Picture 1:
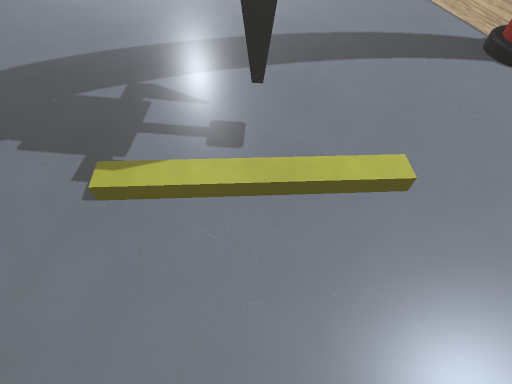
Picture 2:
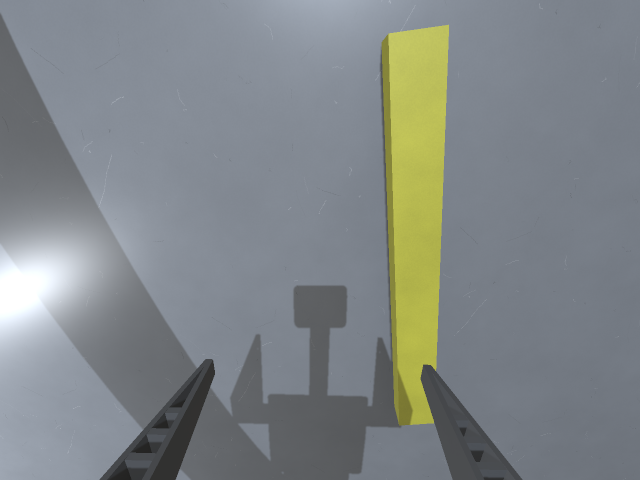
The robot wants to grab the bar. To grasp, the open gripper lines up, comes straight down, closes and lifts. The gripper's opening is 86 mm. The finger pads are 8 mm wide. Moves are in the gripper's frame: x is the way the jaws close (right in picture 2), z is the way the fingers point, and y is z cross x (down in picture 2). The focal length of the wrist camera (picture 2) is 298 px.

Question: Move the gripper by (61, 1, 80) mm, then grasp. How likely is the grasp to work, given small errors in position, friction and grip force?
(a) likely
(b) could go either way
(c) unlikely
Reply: a

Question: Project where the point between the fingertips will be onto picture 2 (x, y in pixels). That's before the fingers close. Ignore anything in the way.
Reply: (412, 278)

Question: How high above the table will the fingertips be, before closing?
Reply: 10 mm
